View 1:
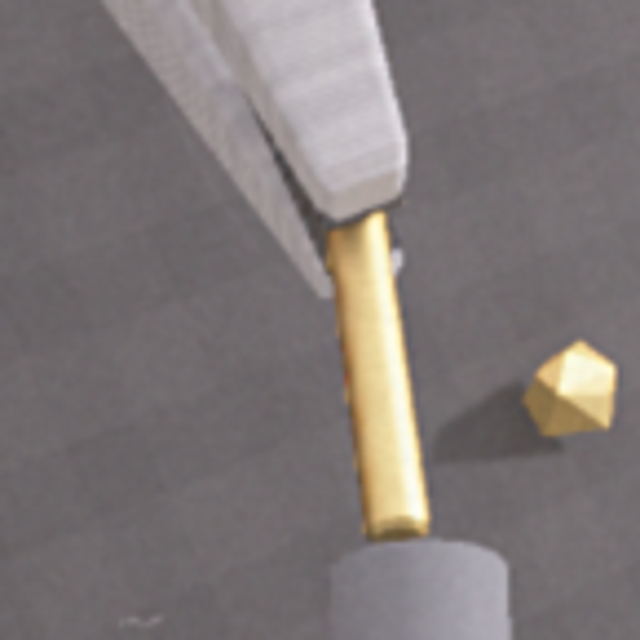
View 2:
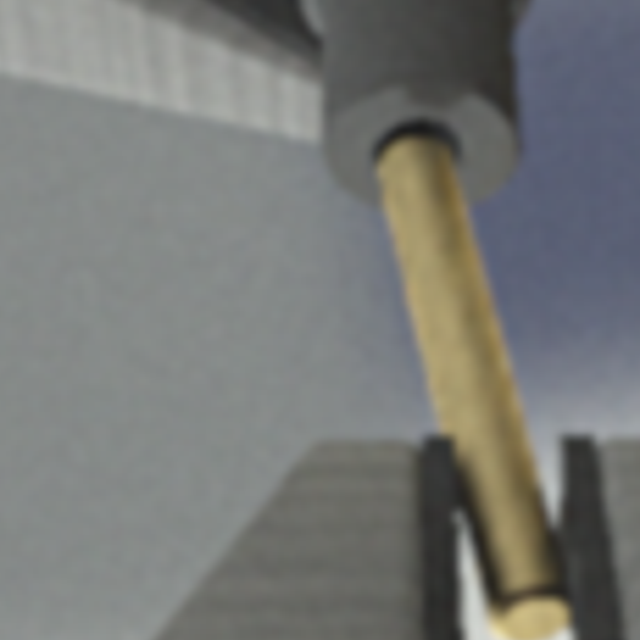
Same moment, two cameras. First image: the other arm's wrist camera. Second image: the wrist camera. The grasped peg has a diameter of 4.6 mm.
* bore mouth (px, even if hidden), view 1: [416, 566]
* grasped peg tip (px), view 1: [398, 537]
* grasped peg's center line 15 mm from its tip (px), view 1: [373, 359]
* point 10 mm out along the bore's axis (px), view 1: [412, 434]
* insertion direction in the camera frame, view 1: [0.02, 0.96, -0.28]
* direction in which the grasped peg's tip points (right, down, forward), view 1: [0.11, 0.90, -0.42]
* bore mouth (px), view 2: [421, 153]
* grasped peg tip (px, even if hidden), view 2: [413, 161]
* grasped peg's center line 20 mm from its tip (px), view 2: [473, 390]
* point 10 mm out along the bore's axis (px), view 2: [424, 271]
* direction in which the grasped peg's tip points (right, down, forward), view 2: [-0.18, -0.64, 0.75]
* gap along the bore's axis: 2.0 mm
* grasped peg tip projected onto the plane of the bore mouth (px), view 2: [413, 139]
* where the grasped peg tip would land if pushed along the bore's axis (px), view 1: [398, 564]
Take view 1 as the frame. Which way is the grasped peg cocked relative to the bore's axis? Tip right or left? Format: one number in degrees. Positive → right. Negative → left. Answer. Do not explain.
+5.9
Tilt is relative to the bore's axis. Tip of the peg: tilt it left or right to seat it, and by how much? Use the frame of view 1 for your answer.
Left by 5.9°
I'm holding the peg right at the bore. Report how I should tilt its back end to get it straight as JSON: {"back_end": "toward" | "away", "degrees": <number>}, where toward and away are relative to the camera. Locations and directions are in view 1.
{"back_end": "toward", "degrees": 8.7}
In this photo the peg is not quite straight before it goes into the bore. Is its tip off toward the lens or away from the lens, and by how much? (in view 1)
Toward the lens, 8.7°
